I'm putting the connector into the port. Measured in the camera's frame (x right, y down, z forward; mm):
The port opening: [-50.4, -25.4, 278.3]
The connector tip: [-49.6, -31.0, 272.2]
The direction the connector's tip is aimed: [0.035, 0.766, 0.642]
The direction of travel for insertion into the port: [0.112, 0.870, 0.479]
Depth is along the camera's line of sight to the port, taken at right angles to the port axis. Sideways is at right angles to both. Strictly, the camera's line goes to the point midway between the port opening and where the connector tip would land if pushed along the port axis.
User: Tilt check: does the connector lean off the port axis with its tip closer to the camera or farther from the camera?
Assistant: farther
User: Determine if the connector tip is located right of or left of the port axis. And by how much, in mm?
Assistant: 1.0 mm right
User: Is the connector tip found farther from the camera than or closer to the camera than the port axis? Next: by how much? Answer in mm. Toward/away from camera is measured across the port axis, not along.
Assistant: 3.0 mm closer
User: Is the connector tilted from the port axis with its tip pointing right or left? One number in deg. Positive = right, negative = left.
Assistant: -2
